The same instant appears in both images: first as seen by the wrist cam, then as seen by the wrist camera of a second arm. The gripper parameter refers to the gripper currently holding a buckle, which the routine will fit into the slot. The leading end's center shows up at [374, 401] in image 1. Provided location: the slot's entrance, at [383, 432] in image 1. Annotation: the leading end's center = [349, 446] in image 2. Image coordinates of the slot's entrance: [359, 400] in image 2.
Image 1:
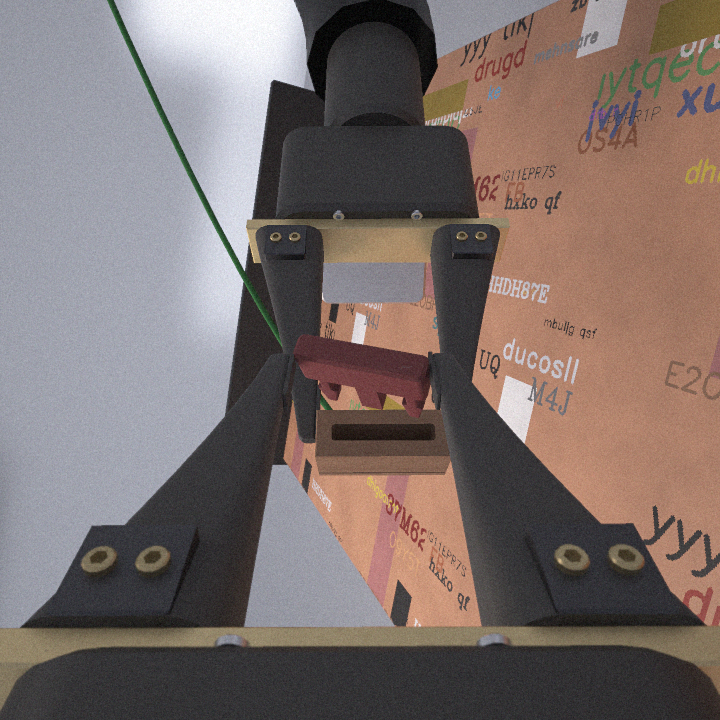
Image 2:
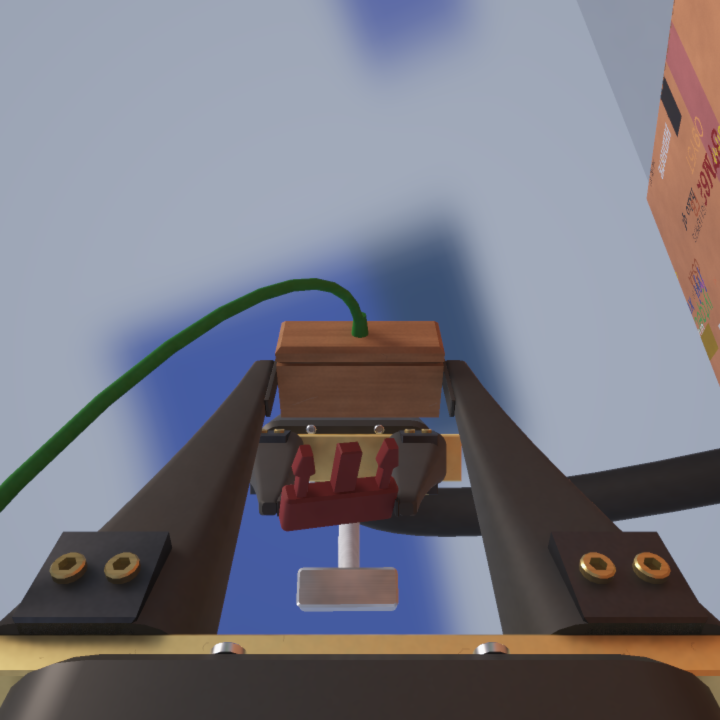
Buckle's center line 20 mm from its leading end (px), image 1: [365, 374]
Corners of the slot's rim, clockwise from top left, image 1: [331, 424], [434, 423], [435, 440], [331, 440]
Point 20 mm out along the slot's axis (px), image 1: [385, 409]
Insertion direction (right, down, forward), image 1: [0.00, 0.46, 0.89]
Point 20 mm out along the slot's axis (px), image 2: [359, 450]
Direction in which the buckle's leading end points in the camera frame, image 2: [0.16, -0.82, -0.55]
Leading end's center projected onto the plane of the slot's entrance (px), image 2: [349, 412]
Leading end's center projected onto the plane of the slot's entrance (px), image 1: [374, 417]
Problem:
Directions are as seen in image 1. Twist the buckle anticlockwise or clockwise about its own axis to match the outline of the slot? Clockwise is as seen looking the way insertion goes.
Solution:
Anticlockwise
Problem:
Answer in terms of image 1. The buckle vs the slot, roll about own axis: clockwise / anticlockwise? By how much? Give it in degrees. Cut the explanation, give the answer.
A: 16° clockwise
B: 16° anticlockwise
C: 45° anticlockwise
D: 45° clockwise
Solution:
A
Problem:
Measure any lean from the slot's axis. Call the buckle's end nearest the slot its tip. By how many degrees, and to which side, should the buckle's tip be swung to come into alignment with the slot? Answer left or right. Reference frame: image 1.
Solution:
9 degrees, left
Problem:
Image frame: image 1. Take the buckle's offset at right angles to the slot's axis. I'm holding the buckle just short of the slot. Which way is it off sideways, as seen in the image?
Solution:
Left.
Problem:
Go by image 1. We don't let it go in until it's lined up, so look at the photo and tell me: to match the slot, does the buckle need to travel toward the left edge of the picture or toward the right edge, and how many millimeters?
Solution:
Toward the right edge, 4 mm
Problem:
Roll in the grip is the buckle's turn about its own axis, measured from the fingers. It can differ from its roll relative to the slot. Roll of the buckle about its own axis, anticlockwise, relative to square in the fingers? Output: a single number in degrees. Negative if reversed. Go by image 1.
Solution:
-16
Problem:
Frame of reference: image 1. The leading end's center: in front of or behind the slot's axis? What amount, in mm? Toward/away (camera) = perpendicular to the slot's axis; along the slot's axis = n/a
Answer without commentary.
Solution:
5 mm behind
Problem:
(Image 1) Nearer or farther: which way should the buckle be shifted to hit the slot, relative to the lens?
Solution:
Nearer
